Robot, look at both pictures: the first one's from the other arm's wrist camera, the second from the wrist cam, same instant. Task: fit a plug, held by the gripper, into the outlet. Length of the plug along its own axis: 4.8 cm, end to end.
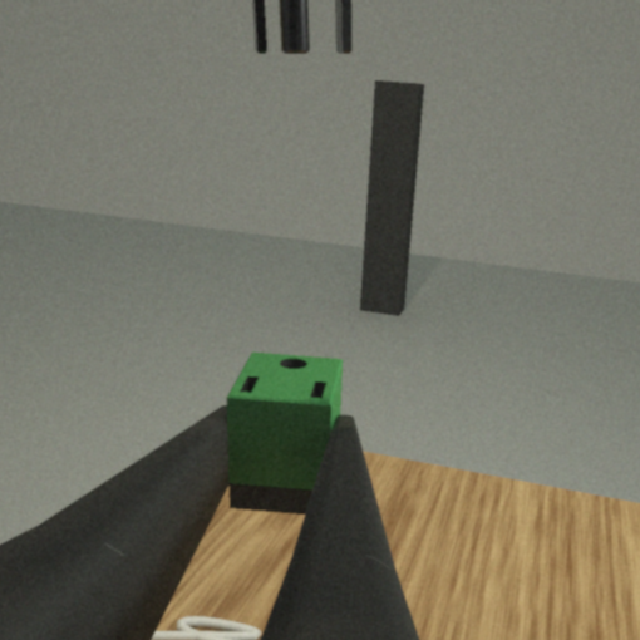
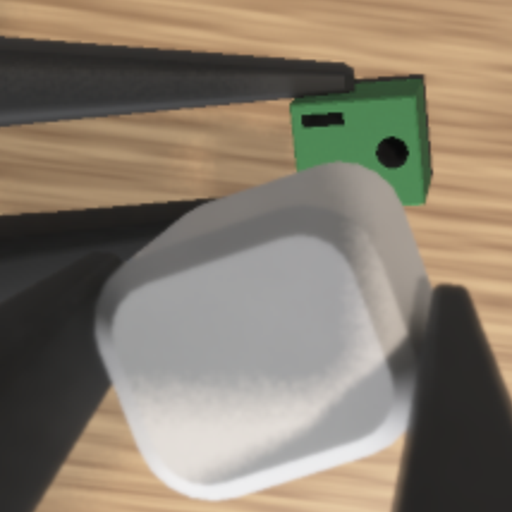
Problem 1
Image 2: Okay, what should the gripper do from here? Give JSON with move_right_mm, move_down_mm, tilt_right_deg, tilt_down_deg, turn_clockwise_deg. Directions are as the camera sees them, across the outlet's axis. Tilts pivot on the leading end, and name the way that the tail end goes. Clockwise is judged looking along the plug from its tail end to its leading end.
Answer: {"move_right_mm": -1.8, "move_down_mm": -0.8, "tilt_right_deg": 0, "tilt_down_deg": 3, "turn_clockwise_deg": 15}
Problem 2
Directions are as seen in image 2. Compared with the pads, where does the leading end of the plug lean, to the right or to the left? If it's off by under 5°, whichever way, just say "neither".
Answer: neither
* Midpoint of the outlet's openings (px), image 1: (288, 375)
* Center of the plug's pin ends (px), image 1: (299, 53)
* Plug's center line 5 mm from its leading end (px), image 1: (298, 18)
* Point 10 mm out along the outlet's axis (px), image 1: (289, 325)
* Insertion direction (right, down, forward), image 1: [-0.06, 0.91, 0.42]
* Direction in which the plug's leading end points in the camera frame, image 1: [0.00, 0.91, 0.41]
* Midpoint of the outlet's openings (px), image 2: (357, 155)
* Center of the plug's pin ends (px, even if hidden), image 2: (323, 251)
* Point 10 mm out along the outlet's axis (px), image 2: (350, 168)
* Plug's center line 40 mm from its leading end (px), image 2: (268, 338)
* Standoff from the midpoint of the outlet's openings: 5.6 cm
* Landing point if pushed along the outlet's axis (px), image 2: (367, 160)
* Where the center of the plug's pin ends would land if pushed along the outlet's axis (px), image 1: (295, 372)
